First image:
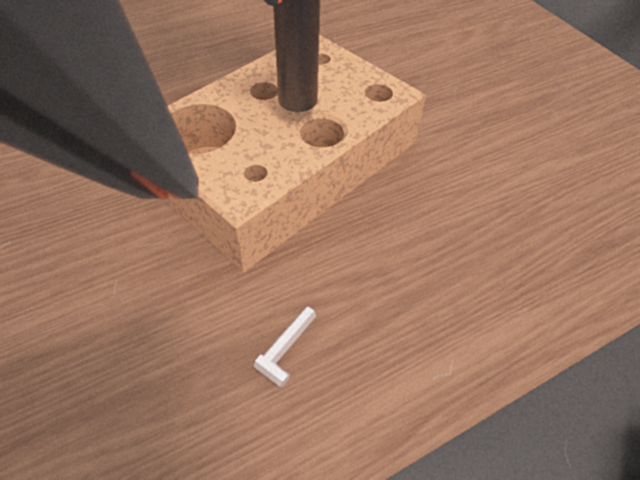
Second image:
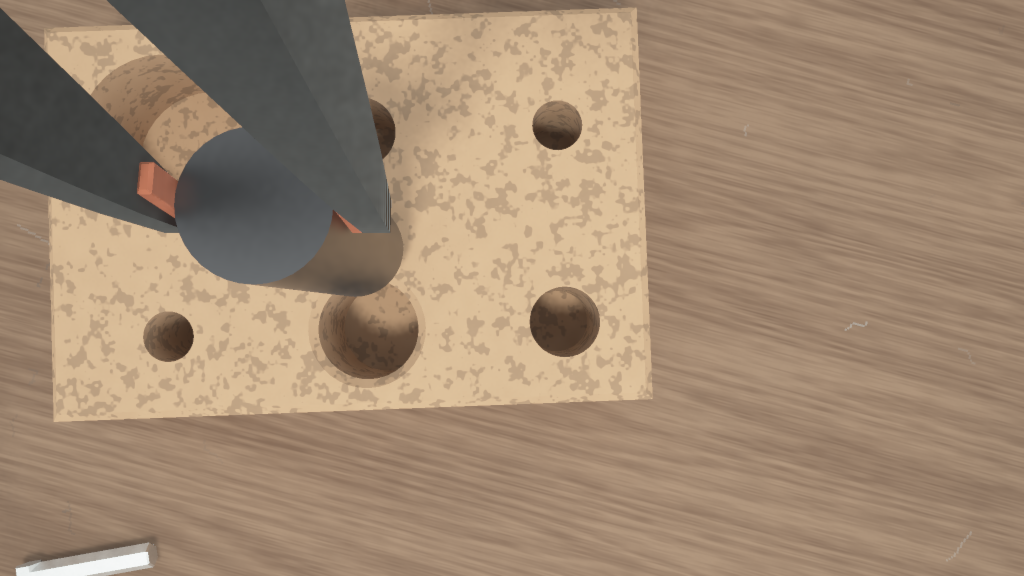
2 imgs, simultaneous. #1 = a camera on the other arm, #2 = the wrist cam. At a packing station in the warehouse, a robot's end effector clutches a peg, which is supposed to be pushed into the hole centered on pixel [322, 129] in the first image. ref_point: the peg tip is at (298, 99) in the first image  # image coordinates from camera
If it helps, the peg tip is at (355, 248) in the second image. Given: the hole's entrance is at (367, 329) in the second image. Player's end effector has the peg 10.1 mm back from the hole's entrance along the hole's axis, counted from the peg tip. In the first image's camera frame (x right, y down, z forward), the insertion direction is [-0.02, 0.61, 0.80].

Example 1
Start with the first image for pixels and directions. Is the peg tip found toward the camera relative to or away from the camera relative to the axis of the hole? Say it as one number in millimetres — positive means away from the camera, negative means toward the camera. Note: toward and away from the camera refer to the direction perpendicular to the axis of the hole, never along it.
+13.2
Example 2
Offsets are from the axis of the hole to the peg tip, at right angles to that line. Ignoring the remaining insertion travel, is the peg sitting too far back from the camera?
Yes.
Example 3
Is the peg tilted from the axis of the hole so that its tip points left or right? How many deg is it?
0 degrees
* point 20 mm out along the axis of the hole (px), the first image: (323, 99)
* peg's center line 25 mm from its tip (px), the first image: (297, 59)
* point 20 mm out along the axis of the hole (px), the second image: (350, 330)
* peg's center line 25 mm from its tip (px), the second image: (330, 238)
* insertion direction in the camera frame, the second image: [-0.01, 0.02, 1.00]
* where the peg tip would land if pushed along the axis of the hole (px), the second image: (363, 252)
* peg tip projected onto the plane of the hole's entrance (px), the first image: (298, 114)
